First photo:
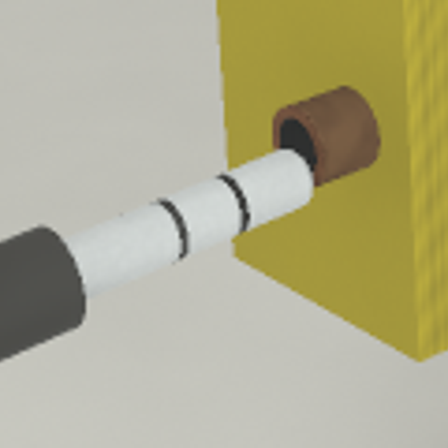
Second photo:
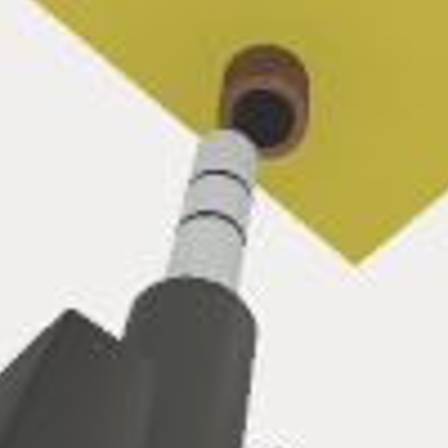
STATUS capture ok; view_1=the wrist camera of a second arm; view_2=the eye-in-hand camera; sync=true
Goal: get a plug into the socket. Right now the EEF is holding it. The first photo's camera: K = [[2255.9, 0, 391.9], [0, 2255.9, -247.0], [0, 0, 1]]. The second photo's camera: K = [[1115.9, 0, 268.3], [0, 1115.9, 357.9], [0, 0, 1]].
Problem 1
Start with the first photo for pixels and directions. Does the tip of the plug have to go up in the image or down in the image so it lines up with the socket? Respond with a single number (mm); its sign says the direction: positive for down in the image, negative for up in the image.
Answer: -2.7

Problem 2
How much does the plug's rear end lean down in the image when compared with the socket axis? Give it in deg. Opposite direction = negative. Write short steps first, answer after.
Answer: Tip at (300, 174)
30 mm back along its center line: (56, 277)
If it were straight, that would be at (55, 267)
The difference has a component of 10.0 px down in the image
At about 10.39 px/mm, that's 10.0 / 10.39 = 1.0 mm
Its rear end leans asin(1.0 / 30) = 2° that way, so its tip points up in the image
Final answer: +2

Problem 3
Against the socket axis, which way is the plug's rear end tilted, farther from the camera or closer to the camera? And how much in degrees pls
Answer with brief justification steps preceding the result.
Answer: If it were straight, the plug would be seen about 58° from end-on
It's seen about 59° from end-on
Its rear end leans 59 - 58 = 1° farther from the camera, so its tip points closer to the camera
Final answer: farther, 1°

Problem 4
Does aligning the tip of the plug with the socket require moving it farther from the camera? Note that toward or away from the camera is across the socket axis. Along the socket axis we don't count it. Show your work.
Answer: The first photo: tip at (300, 174), socket at (297, 147)
The second photo: tip at (227, 154), socket at (262, 119)
Let g be the gap along the axis, d the offset away from the first photo's camera, and s the offset downward in the first photo
s ≈ 2.7 mm
In the first photo it looks 0.7 mm out along the axis: 0.85 g + 0.53 d = 0.7
In the second photo it looks 3.9 mm out along the axis: 0.46 g - 0.88 d - 0.14 s = 3.9
Solving: g = 2.9 mm, d = -3.3 mm
Final answer: yes
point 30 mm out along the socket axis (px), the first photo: (58, 236)
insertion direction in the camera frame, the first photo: [0.77, -0.19, 0.61]
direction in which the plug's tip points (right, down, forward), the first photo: [0.77, -0.22, 0.60]
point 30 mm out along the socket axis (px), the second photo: (246, 292)
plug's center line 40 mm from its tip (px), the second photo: (175, 412)
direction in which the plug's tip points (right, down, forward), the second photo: [0.07, -0.61, 0.79]
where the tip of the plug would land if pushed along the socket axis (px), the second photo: (229, 140)
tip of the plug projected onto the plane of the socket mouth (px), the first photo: (322, 166)

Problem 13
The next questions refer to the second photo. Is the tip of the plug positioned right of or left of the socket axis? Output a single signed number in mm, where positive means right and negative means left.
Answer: -3.1
